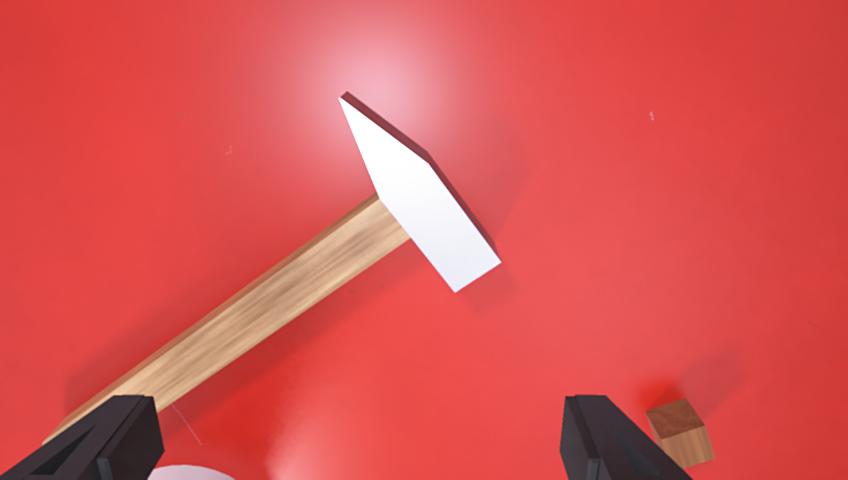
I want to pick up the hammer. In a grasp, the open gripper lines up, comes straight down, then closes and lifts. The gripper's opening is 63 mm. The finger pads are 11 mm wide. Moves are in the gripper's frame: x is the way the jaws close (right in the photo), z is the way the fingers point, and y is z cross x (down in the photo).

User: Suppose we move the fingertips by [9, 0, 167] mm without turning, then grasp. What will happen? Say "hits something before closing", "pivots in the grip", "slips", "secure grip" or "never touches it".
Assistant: secure grip
